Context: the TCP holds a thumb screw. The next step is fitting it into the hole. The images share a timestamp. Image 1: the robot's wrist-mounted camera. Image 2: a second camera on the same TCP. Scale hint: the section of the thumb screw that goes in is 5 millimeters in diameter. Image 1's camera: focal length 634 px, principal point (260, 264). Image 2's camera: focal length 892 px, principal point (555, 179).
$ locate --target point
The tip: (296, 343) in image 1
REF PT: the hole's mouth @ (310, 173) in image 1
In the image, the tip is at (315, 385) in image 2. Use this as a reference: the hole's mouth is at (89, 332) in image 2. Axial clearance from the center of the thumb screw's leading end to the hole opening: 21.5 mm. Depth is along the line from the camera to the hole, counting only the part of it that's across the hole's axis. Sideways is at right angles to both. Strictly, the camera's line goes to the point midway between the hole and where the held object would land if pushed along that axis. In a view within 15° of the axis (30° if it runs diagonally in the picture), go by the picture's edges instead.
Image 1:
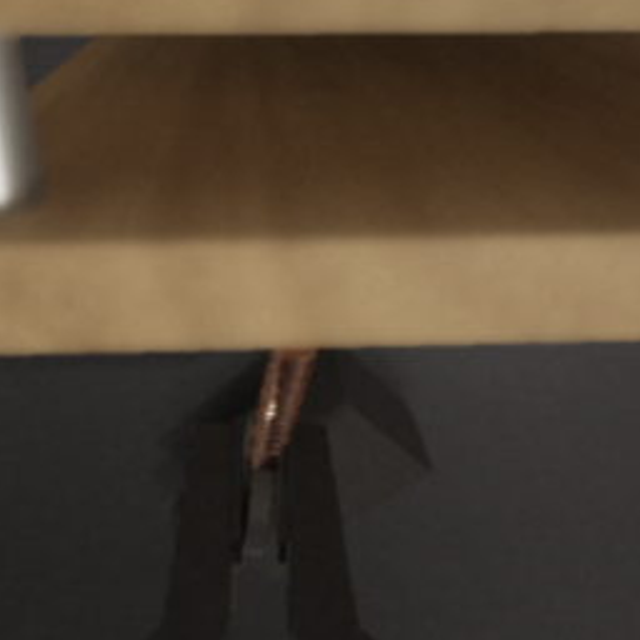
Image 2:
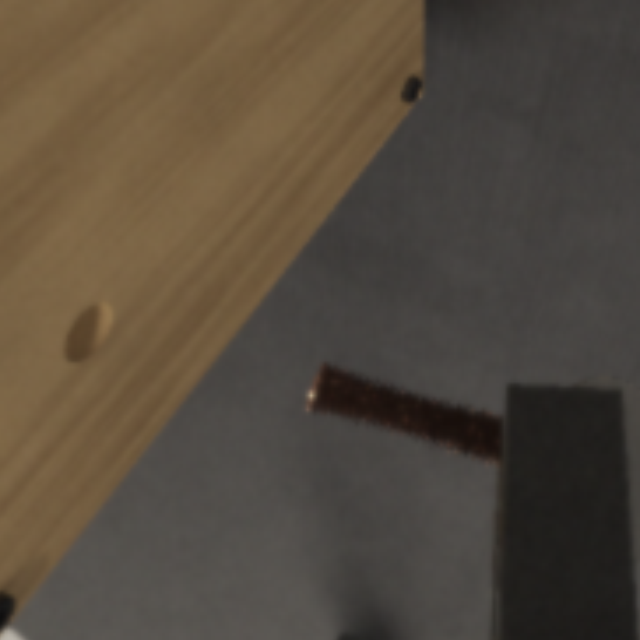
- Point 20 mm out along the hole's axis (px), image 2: (274, 416)
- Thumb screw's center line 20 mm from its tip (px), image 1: (266, 447)
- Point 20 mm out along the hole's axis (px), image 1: (303, 355)
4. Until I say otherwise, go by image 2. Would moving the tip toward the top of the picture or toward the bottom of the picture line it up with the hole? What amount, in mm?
3.9 mm down
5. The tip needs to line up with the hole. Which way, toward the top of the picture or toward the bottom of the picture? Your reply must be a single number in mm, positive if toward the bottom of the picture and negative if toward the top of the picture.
+3.9
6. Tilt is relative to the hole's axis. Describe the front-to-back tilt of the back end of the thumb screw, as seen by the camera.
Leaning away from the camera
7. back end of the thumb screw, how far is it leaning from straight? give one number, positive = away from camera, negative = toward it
+13°
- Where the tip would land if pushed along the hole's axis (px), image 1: (302, 157)
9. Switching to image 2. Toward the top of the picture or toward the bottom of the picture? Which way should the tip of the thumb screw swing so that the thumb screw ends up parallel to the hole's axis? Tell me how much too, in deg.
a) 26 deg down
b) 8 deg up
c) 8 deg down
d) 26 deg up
b
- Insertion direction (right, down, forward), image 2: [-0.92, -0.35, 0.17]
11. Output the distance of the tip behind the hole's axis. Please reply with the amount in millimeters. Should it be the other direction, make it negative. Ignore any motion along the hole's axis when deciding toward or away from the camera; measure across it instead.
+1.9
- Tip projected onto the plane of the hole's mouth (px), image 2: (121, 299)
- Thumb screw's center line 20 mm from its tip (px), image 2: (519, 446)
